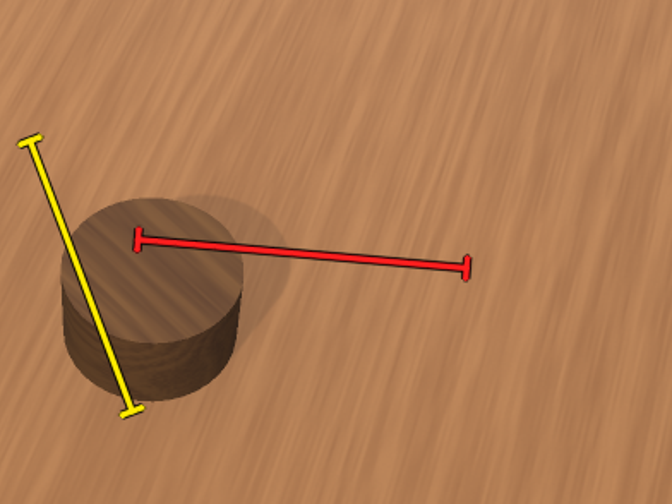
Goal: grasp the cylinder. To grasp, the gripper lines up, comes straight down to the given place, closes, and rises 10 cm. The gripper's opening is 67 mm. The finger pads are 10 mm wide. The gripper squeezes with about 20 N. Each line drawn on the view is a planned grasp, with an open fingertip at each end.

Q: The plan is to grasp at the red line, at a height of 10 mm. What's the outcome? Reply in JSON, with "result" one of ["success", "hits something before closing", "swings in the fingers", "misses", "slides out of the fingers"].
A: {"result": "hits something before closing"}
